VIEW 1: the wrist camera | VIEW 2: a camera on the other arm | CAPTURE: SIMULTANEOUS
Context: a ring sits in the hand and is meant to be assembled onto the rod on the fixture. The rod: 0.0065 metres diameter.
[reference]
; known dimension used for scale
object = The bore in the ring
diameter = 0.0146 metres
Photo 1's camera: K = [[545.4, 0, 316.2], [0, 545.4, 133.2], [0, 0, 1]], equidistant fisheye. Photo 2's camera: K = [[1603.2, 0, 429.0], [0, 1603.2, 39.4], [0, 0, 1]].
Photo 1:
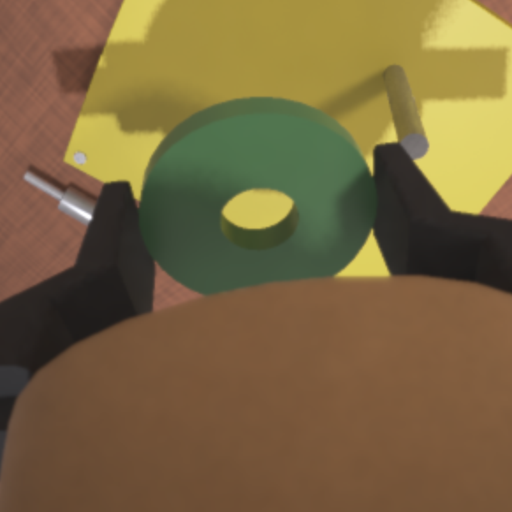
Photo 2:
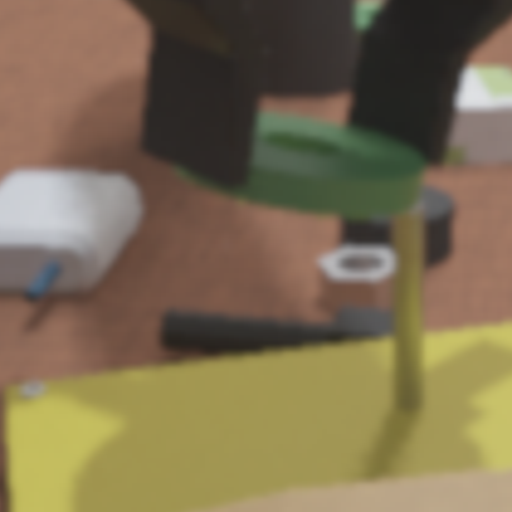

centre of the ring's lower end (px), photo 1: [256, 199]
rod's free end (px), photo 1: [414, 146]
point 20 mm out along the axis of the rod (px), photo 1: [428, 199]
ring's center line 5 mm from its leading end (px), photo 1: [259, 215]
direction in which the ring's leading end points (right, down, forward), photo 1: [-0.18, -0.49, 0.85]
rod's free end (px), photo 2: [408, 205]
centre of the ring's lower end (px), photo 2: [295, 179]
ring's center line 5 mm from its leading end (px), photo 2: [299, 151]
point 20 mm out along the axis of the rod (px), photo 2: [408, 106]
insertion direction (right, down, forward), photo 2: [0.00, 0.97, 0.26]
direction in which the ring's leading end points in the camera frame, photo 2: [-0.18, 0.97, 0.15]
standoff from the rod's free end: 14.8 mm
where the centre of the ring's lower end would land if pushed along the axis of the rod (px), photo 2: [296, 257]
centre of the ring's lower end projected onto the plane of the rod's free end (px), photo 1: [264, 161]

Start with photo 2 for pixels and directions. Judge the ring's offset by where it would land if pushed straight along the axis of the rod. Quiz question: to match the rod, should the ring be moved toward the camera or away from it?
Away from it

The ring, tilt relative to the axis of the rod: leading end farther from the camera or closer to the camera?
closer

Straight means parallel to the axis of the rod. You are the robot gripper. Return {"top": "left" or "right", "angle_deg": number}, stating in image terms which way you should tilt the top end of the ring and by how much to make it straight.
{"top": "left", "angle_deg": 10}

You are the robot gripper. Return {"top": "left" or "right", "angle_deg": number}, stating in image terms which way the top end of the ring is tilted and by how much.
{"top": "right", "angle_deg": 10}

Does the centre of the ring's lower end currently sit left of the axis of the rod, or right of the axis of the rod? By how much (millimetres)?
left, 20.8 mm

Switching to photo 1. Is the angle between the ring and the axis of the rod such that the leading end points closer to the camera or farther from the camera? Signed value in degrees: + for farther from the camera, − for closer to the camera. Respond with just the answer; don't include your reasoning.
-3

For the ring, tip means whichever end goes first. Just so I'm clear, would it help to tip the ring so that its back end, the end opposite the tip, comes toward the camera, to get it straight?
Yes
